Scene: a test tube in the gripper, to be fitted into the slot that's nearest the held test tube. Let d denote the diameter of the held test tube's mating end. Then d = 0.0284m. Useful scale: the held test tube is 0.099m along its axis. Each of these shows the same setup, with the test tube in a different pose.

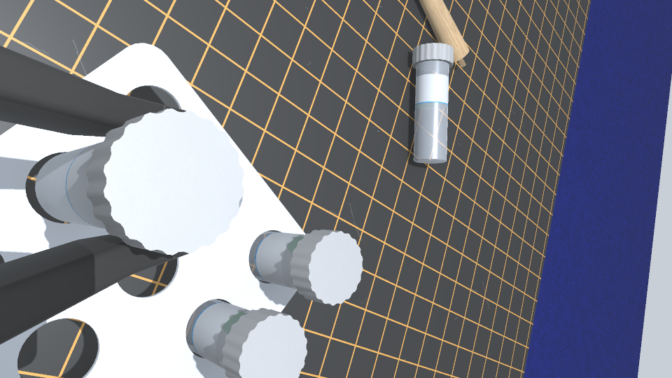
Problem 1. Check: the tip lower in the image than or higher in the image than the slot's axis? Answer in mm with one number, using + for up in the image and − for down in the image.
0.0
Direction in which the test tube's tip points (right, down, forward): [-0.67, 0.01, 0.75]

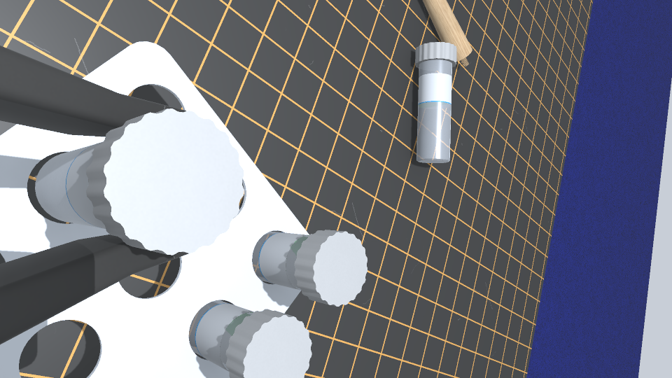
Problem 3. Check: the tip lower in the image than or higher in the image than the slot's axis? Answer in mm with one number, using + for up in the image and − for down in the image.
0.0
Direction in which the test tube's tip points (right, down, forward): [-0.67, 0.01, 0.75]

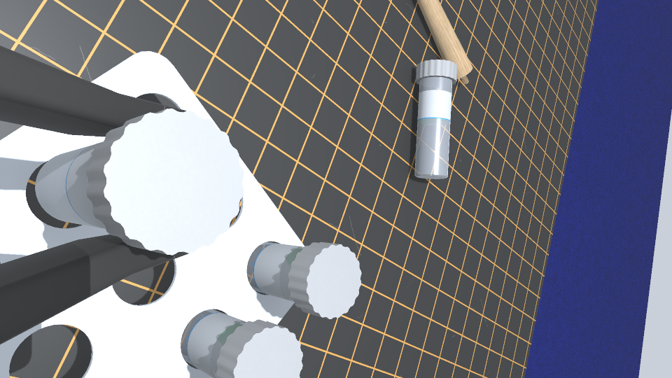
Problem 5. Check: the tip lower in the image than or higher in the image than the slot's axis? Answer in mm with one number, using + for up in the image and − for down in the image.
2.1
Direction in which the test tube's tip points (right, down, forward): [-0.67, 0.01, 0.75]

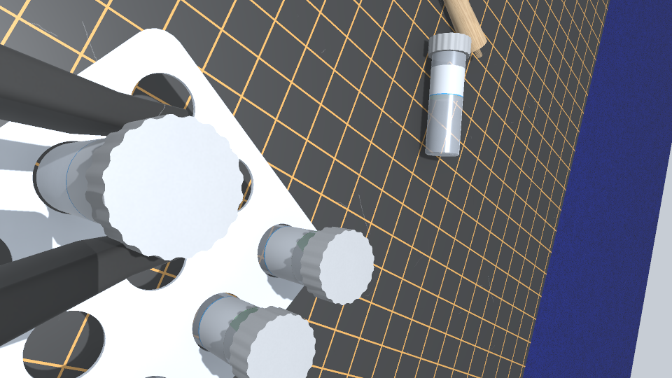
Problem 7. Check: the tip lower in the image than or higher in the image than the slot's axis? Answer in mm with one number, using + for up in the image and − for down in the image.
0.0
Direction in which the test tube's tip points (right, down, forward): [-0.66, -0.04, 0.75]
